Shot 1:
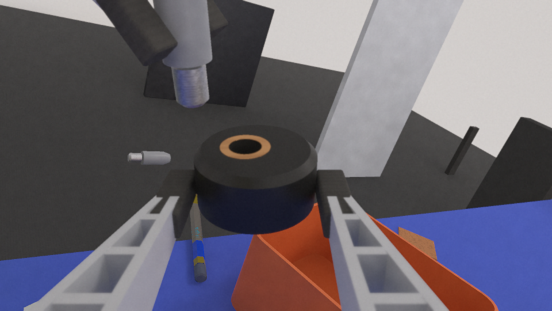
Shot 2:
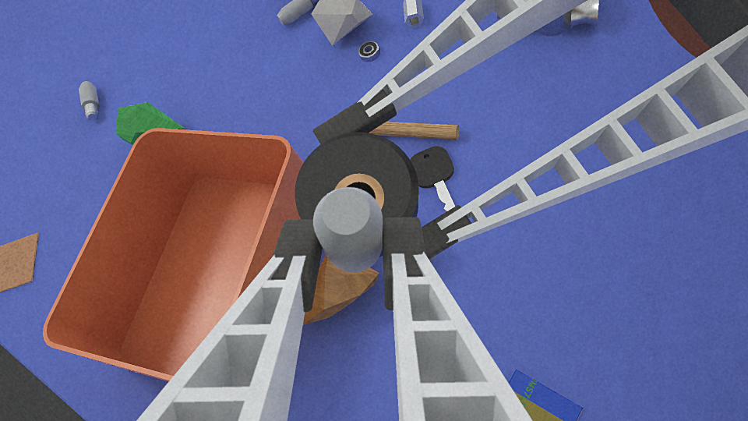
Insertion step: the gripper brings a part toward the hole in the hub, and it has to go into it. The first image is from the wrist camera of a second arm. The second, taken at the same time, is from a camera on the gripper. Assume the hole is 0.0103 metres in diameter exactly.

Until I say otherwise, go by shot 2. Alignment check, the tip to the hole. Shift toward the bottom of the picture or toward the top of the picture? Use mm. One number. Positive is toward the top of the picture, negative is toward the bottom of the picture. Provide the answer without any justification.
19

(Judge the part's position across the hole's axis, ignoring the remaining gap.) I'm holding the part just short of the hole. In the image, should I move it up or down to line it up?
up

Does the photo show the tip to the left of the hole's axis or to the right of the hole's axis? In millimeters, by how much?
right, 1 mm

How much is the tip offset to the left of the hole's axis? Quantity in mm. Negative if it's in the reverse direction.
-1

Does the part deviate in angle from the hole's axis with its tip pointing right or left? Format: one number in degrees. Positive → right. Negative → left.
-3

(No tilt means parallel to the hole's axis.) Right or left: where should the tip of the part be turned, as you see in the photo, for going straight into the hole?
right
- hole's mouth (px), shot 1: (245, 146)
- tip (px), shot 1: (193, 103)
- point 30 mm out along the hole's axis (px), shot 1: (242, 48)
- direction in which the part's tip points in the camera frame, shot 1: [0.01, 0.84, 0.54]
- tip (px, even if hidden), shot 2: (356, 254)
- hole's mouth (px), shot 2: (358, 198)
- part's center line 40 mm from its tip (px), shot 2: (347, 216)
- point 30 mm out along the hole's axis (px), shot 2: (346, 163)
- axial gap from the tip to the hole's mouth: 10 mm
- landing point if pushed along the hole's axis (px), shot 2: (359, 260)
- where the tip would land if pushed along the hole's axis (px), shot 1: (196, 132)

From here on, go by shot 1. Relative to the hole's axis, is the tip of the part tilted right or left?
right
